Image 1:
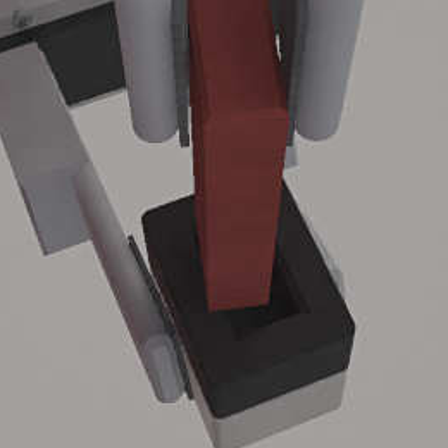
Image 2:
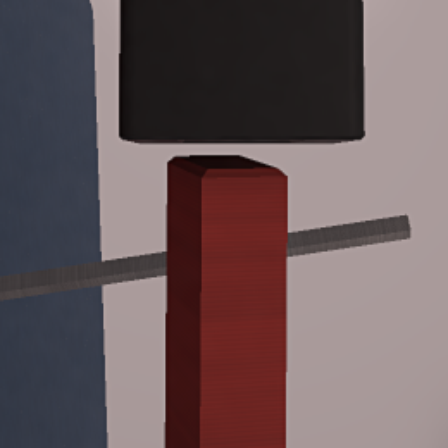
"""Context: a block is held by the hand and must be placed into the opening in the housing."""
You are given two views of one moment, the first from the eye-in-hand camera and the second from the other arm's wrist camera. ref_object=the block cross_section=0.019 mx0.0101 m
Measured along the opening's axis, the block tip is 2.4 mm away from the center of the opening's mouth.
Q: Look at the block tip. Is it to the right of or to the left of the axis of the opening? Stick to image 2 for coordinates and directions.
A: Left
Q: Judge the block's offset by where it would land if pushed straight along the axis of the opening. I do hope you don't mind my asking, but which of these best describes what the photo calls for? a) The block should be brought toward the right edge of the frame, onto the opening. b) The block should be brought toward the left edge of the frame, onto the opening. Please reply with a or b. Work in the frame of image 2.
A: a
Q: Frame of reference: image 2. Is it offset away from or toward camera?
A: Toward
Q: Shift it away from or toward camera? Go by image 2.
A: Away
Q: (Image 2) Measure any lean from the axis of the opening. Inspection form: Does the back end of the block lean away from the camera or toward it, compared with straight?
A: The back end leans 5° away from the camera.
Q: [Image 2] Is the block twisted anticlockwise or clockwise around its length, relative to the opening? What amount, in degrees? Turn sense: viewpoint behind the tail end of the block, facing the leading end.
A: 14° clockwise
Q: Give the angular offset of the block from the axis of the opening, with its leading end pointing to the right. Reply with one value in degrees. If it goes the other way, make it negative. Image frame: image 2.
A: 1
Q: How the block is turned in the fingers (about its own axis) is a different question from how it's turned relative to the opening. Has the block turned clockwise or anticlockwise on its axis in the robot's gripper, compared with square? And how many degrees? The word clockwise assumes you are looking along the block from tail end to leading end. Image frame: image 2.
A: 7° anticlockwise
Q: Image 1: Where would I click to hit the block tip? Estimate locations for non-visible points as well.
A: (230,257)
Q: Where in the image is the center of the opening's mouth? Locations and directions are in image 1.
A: (245,270)
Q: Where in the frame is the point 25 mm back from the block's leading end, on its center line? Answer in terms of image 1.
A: (232,199)
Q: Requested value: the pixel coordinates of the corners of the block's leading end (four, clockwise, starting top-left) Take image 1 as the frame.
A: (200,214), (247,209), (261,301), (213,307)
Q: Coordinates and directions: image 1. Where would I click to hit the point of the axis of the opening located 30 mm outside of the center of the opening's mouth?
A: (243,185)
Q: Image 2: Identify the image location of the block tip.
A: (224,161)
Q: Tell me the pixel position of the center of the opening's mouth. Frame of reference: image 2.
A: (238,142)
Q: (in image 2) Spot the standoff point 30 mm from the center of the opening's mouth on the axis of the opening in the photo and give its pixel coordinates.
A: (239,392)
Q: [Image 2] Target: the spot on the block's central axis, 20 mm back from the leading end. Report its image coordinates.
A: (222,327)
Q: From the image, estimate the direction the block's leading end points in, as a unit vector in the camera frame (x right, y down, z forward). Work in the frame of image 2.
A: [0.01, -1.00, 0.01]
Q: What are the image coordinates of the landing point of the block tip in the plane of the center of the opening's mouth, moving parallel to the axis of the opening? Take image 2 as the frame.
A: (224,141)
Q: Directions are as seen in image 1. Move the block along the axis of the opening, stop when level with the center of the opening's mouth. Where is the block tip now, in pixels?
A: (231,263)
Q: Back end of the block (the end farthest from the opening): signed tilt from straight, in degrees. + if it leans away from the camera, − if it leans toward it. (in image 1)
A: -5°
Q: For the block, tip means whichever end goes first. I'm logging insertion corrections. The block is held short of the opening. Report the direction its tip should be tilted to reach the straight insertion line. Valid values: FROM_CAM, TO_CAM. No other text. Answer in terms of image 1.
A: TO_CAM
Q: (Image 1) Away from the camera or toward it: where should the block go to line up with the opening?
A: Toward it
